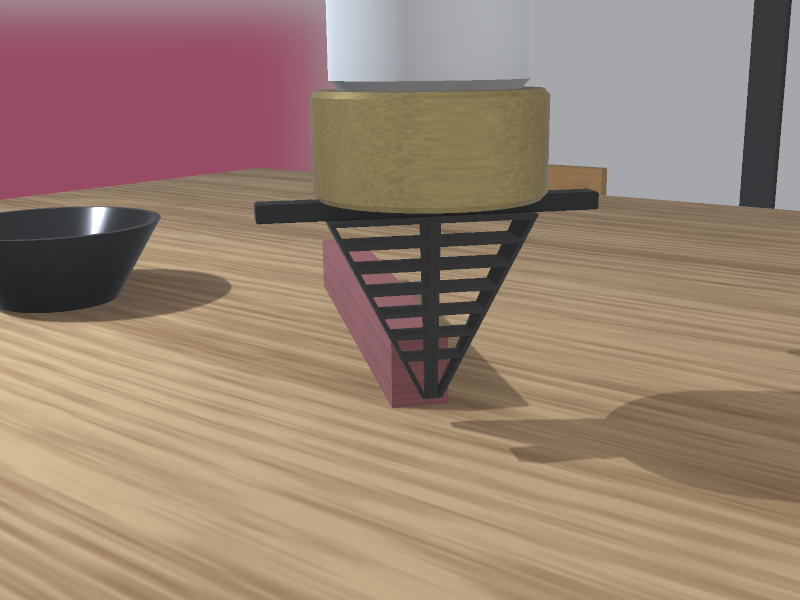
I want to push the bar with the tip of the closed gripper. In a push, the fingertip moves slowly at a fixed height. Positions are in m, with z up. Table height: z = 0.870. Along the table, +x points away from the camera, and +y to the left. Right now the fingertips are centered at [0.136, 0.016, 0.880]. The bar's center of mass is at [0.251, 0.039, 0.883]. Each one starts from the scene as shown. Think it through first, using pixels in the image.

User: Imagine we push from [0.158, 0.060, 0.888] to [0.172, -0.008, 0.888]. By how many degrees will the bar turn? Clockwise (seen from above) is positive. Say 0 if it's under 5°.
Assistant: Center of mass: [372, 304]
Path: [307, 356] to [489, 343]
Looking along the push, its line passes 0.088 m right of the center of mass.
Pushing on the right turns it counterclockwise.
Answer: -21

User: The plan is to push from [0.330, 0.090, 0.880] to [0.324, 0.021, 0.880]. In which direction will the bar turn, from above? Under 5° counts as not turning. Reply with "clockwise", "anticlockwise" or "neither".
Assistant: Center of mass: [372, 304]
Path: [282, 276] to [409, 277]
Looking along the push, its line passes 0.074 m left of the center of mass.
Pushing on the left turns it clockwise.
Answer: clockwise

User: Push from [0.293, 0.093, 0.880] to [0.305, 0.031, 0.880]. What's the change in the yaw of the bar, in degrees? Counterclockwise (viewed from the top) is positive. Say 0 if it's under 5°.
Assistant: Center of mass: [372, 304]
Path: [269, 291] to [390, 284]
Looking along the push, its line passes 0.051 m left of the center of mass.
Pushing on the left turns it clockwise.
Answer: -21

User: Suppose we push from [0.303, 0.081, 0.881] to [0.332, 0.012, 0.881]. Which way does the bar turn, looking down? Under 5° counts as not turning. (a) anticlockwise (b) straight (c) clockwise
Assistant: Center of mass: [372, 304]
Path: [294, 284] to [426, 271]
Looking along the push, its line passes 0.064 m left of the center of mass.
Pushing on the left turns it clockwise.
Answer: c
